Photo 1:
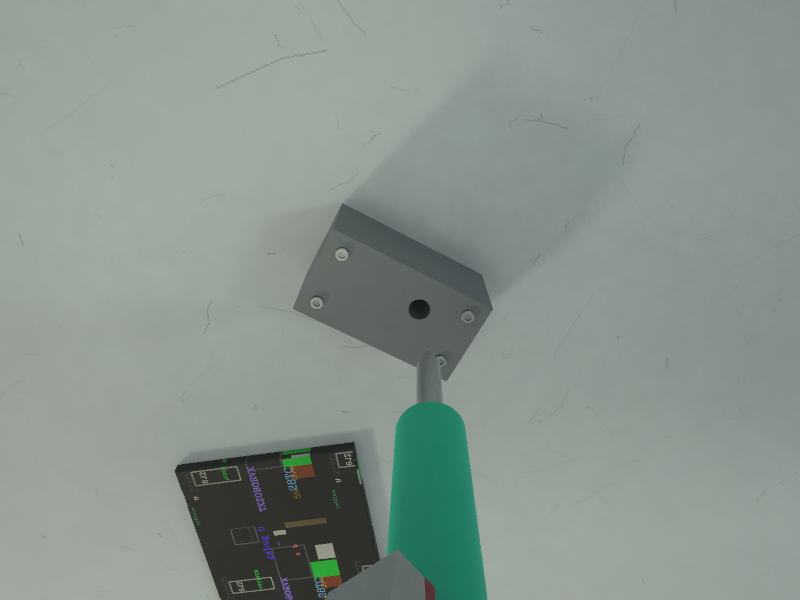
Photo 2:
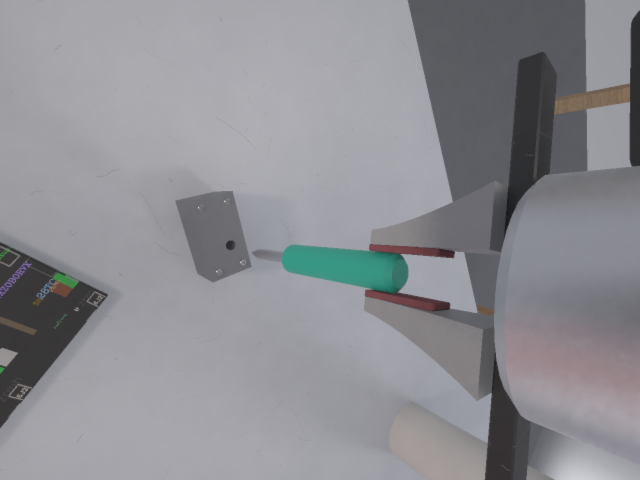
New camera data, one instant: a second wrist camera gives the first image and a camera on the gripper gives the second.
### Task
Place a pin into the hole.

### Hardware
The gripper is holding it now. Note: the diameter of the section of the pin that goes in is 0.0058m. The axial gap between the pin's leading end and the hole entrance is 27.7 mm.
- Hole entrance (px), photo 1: (419, 309)
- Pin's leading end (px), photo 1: (428, 352)
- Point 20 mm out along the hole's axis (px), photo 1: (421, 339)
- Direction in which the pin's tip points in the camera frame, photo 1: [0.03, -0.32, 0.95]
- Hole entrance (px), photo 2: (230, 245)
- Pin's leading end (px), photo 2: (252, 252)
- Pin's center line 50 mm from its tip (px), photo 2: (305, 260)
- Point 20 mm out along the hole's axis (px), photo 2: (244, 249)
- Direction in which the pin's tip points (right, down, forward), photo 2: [-0.66, -0.04, 0.75]
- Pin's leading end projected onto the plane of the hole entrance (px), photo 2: (232, 246)
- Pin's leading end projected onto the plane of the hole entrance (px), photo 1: (424, 309)

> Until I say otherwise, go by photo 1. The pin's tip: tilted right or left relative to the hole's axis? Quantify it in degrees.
Right, 1 degree

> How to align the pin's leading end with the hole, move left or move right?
Left

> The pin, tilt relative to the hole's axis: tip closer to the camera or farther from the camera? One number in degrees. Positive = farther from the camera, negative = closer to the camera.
4

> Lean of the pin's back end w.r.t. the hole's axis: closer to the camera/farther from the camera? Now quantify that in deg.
Closer, 4 degrees

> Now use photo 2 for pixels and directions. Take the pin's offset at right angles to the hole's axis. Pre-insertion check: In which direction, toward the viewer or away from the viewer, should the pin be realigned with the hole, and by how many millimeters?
Toward the viewer, 1.5 mm

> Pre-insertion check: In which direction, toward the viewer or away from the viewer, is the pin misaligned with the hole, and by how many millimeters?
Away from the viewer, 1.5 mm
